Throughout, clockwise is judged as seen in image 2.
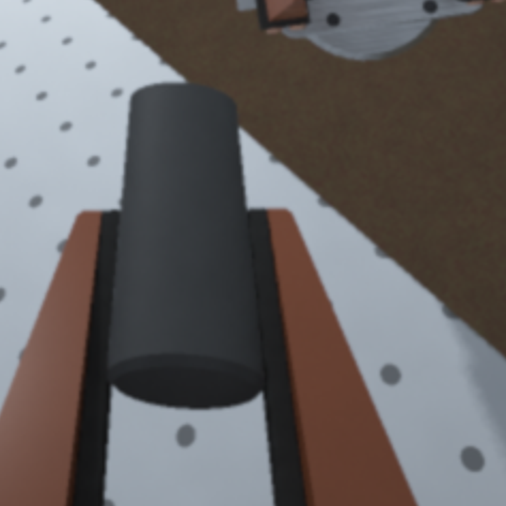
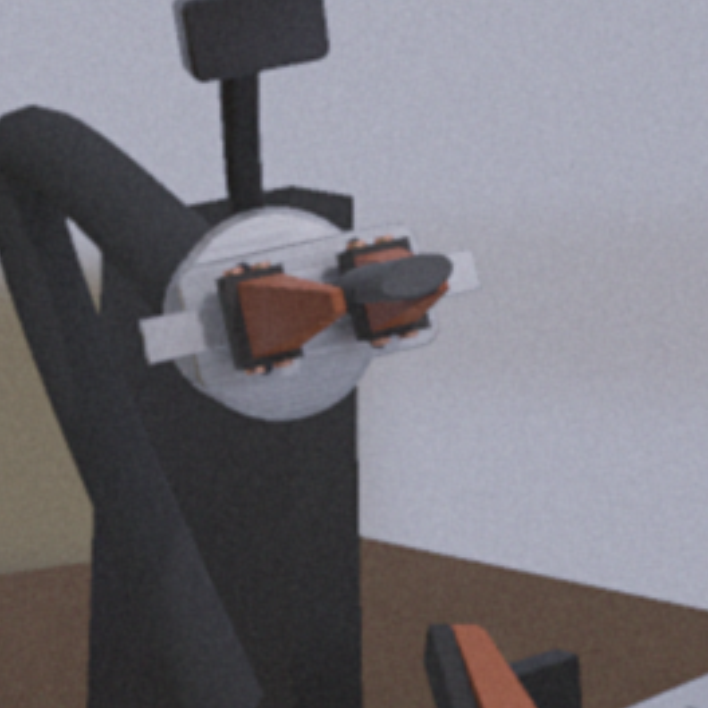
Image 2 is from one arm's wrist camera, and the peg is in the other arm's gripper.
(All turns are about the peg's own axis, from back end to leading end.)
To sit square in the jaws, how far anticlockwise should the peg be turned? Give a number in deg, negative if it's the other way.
-8
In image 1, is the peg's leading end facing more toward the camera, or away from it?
away
